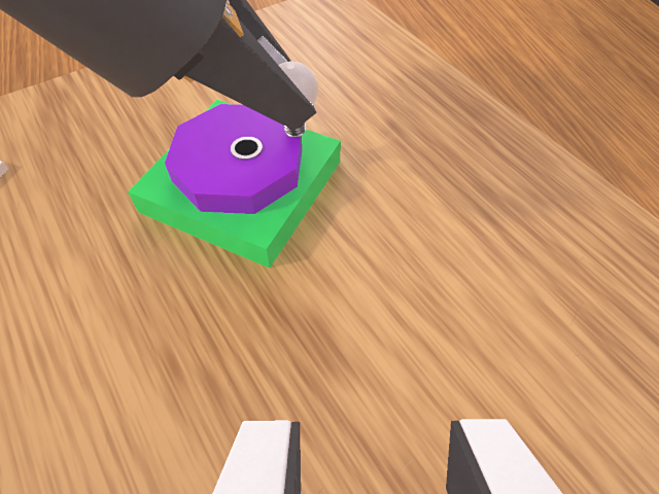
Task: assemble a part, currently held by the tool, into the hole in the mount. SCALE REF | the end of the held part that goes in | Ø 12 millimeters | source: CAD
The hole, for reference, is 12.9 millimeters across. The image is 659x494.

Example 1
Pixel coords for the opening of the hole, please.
[246, 147]

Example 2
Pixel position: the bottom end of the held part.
[295, 130]

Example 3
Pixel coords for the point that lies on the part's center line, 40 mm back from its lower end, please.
[290, 68]

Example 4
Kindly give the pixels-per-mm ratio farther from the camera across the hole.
1.3

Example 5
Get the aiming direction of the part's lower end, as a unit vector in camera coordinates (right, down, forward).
[0.00, 0.58, 0.82]

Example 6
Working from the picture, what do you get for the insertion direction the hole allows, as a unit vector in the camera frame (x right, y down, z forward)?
[0.00, 0.58, 0.82]

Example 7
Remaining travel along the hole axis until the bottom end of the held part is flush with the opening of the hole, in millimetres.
0.1 mm

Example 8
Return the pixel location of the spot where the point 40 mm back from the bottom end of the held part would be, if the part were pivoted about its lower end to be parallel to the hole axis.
[290, 68]

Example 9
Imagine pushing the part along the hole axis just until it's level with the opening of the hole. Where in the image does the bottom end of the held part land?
[295, 130]

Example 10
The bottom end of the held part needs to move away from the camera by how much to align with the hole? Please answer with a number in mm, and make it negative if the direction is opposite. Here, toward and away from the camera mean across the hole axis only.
-8.9

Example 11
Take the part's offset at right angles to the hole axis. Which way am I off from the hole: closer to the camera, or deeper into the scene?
Deeper into the scene.

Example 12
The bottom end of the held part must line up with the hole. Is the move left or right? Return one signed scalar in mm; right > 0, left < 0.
-27.9

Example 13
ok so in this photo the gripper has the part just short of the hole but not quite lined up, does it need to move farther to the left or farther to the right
farther to the left
